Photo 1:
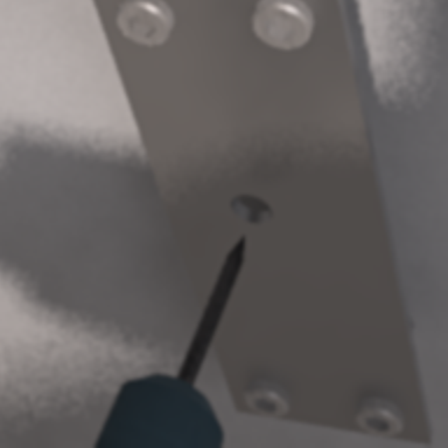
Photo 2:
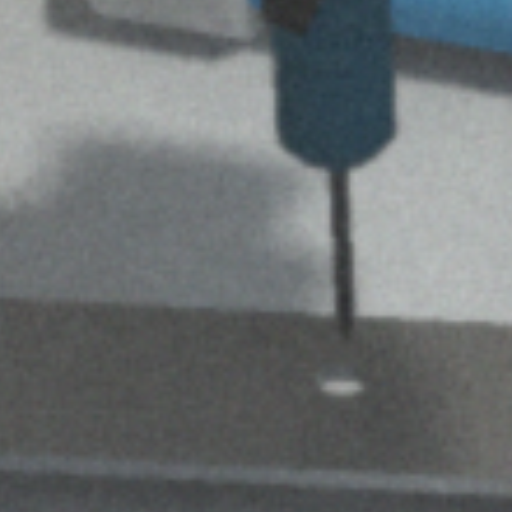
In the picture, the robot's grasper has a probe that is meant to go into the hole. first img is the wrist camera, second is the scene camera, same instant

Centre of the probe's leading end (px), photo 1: [244, 236]
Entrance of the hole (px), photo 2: [342, 379]
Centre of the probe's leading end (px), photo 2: [347, 342]
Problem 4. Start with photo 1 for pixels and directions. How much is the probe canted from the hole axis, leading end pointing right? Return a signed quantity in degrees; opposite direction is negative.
5
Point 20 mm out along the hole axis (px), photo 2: [343, 190]
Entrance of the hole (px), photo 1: [251, 209]
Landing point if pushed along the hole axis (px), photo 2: [347, 381]
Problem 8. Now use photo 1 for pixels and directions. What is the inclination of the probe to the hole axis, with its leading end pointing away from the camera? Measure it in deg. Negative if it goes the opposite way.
-6
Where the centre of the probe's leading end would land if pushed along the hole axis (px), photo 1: [253, 206]
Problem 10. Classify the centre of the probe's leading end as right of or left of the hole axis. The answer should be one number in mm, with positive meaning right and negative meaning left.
0.1
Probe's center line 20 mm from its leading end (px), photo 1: [173, 409]
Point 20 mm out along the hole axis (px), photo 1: [203, 370]
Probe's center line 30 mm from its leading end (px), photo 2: [331, 36]
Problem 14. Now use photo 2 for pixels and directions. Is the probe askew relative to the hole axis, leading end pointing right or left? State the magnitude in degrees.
Right, 3°
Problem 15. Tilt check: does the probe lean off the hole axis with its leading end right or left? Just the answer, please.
Right
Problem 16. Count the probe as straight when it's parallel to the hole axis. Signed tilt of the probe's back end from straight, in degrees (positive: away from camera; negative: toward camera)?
+7°
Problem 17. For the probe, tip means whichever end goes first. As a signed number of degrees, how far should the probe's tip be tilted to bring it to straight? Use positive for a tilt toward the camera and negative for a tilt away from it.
-7°
